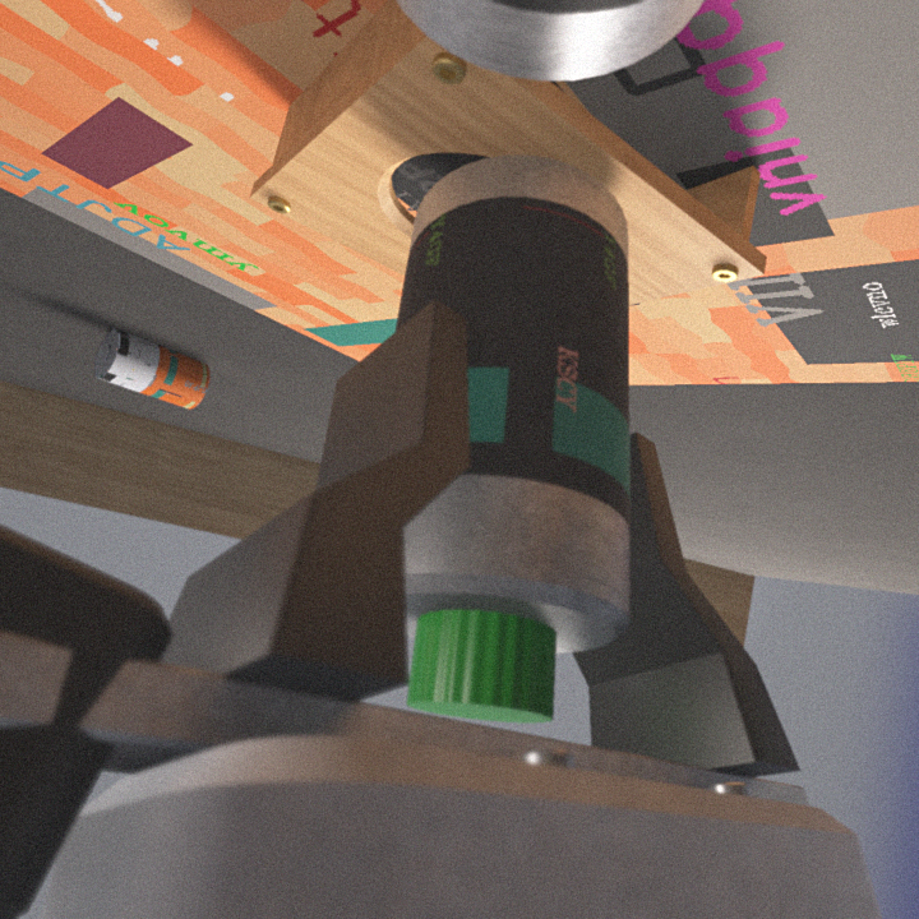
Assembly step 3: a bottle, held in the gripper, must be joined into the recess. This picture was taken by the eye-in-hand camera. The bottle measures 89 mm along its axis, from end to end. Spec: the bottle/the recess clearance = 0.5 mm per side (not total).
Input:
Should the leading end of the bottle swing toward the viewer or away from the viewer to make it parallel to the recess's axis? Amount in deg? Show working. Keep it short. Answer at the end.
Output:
If it were straight, the bottle would be seen about 63° from end-on
It's seen about 46° from end-on
Its rear end leans 63 - 46 = 17° toward the viewer, so its leading end points away from the viewer
Answer: toward, 17 degrees
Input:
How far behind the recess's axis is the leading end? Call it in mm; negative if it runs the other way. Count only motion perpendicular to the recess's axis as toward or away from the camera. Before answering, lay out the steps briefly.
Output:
Leading end at (519, 235), recess at (483, 220)
Gap along the axis ≈ 7.3 mm
Pushed straight in, it lands at (527, 201)
Its miss has a component of 28.4 px toward the viewer
Scale that way ≈ 2.49 px/mm
Offset = 28.4 / 2.49 = 11.4 mm
Answer: -11.4
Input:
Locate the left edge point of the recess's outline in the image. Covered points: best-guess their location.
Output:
(386, 197)
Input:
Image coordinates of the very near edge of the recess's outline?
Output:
(493, 164)
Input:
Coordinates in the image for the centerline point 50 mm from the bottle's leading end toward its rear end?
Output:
(500, 465)
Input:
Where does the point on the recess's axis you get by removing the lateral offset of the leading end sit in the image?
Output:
(476, 251)
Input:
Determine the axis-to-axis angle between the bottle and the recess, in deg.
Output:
18 degrees
